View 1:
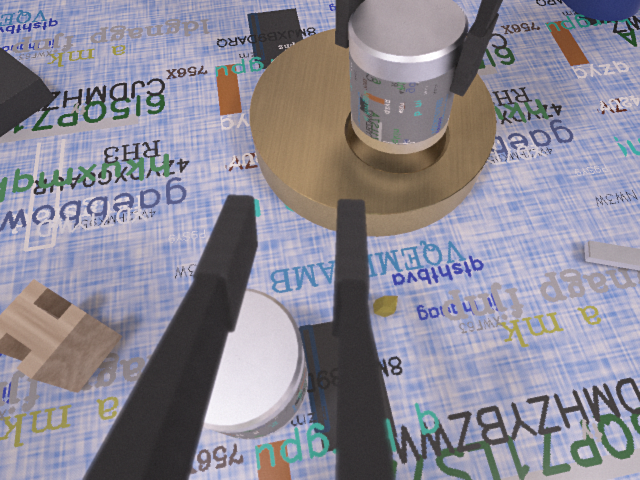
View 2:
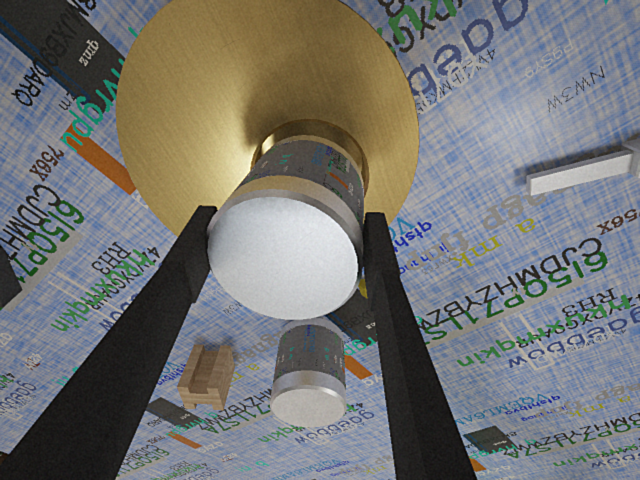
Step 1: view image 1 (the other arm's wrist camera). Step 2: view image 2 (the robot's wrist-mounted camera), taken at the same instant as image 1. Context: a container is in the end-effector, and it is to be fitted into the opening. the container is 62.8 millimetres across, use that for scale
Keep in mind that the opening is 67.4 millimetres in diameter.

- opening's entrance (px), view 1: (397, 130)
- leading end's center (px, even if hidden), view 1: (398, 119)
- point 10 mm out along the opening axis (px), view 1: (399, 120)
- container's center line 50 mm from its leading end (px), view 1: (404, 54)
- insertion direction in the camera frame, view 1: [0.00, 0.46, 0.89]
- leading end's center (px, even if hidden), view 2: (308, 189)
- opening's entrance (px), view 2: (309, 180)
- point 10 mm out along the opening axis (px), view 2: (308, 187)
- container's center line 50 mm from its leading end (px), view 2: (291, 236)
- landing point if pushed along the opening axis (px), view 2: (309, 181)
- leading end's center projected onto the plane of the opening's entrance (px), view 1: (396, 131)
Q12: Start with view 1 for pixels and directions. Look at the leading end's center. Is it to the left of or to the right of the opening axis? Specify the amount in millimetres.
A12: left, 0.2 mm
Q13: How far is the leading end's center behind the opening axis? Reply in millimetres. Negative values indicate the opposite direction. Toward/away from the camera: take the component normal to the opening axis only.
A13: -0.6
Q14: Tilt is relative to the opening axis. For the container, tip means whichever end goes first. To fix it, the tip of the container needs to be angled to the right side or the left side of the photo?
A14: It needs to be angled to the left side.
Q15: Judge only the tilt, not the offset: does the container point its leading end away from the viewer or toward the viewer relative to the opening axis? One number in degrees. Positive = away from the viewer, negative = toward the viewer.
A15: -3
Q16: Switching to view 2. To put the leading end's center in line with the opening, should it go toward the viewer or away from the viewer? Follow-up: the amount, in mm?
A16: toward, 0.7 mm
